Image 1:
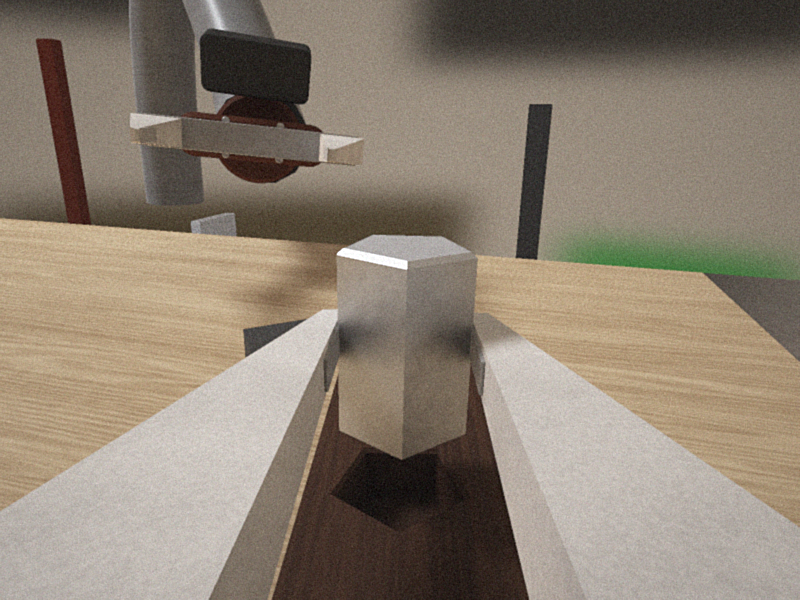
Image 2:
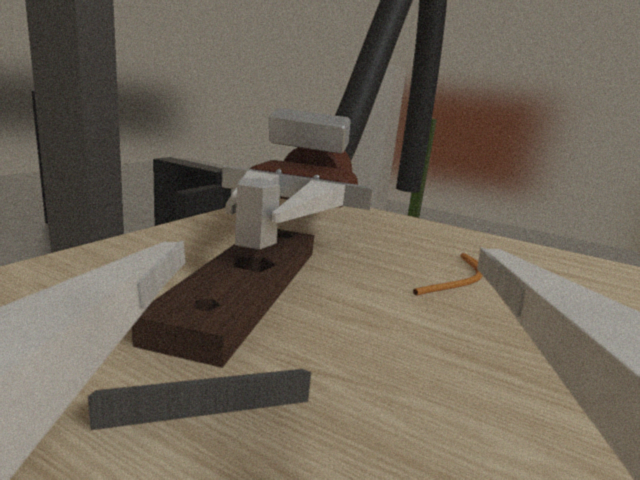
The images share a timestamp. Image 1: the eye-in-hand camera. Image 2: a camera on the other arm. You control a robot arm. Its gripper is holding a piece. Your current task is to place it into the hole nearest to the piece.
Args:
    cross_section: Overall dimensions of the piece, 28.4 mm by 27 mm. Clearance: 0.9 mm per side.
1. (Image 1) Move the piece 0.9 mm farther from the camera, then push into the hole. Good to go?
Not yet. That move goes the wrong way. Move the piece 0.9 mm closer to the camera. Then guide it straight in.
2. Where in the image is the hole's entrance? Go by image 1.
(401, 481)
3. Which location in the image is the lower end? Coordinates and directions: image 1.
(402, 425)
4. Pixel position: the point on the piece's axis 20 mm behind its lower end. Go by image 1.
(404, 346)
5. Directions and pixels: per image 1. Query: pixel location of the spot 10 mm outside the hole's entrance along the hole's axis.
(401, 445)
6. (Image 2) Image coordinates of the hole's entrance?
(253, 262)
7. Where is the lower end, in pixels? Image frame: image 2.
(254, 243)
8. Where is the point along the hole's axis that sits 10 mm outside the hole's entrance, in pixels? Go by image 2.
(254, 249)
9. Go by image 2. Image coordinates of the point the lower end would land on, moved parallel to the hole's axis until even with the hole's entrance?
(253, 263)
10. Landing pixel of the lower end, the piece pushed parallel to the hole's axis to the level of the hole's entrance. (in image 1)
(401, 478)
